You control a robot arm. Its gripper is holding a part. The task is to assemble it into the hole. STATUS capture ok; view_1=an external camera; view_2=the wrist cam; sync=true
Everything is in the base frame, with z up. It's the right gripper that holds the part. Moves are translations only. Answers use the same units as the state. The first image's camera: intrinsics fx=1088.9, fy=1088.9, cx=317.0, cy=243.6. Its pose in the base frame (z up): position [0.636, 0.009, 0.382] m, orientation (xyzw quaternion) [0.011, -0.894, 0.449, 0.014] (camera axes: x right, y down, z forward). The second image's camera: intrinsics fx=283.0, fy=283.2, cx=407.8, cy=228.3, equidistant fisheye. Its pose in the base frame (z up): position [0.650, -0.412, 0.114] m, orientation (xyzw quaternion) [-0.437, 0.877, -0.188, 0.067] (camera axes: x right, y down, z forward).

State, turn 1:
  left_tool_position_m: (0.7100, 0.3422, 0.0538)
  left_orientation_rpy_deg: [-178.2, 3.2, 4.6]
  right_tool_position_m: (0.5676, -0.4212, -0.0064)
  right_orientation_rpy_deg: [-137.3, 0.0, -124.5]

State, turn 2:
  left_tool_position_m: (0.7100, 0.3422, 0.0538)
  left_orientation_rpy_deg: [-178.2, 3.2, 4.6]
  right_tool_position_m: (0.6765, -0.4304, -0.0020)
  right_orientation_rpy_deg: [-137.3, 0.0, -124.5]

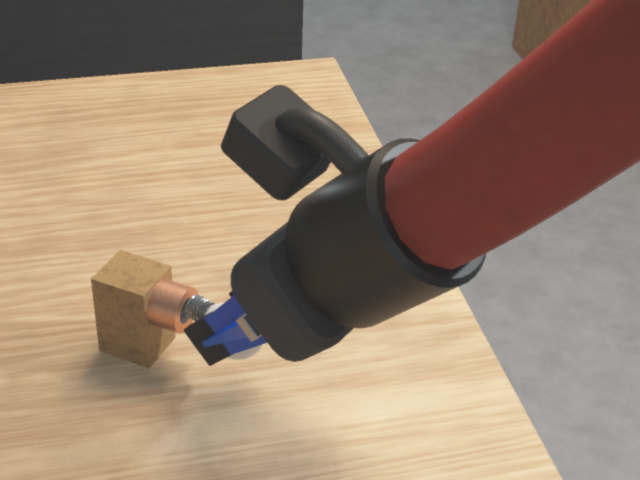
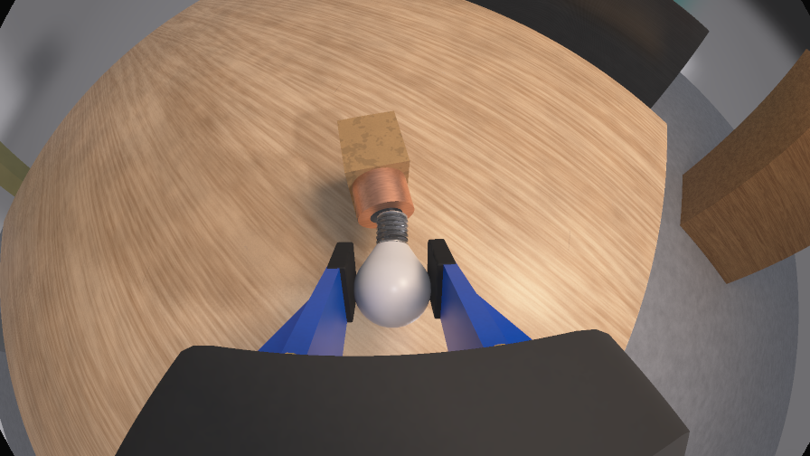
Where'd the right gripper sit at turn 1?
(0.5676, -0.4212, -0.0064)
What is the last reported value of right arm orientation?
[-137.3, 0.0, -124.5]
